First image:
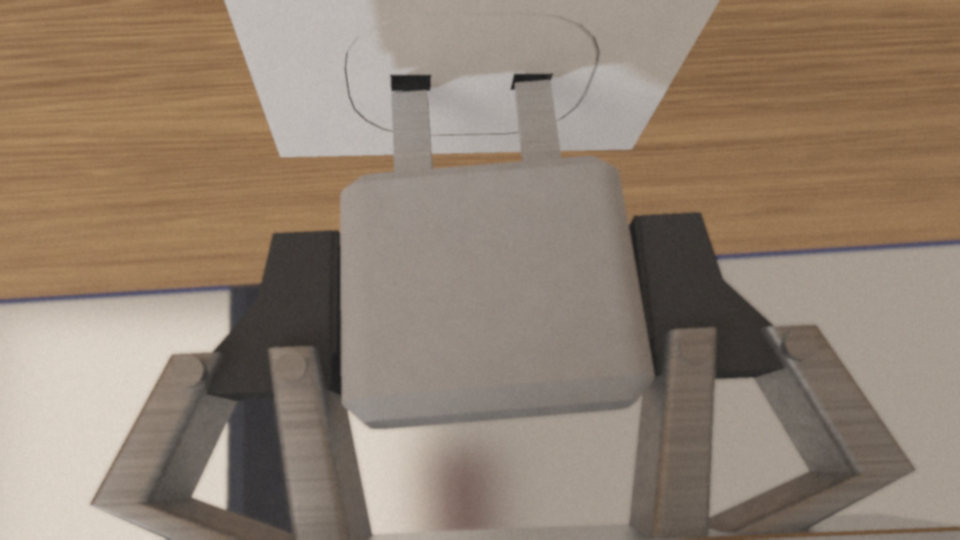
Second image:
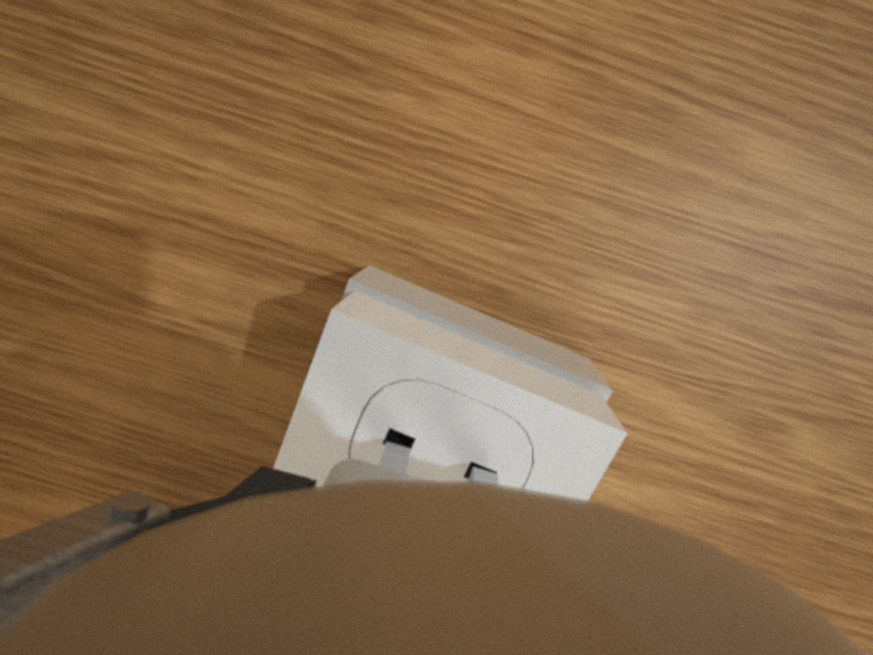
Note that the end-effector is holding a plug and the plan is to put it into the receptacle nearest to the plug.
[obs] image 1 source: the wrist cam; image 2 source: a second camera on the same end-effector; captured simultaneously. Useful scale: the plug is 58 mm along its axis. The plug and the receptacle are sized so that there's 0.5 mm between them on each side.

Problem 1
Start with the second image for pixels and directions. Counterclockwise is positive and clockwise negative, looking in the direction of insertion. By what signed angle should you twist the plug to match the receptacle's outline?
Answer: -7°
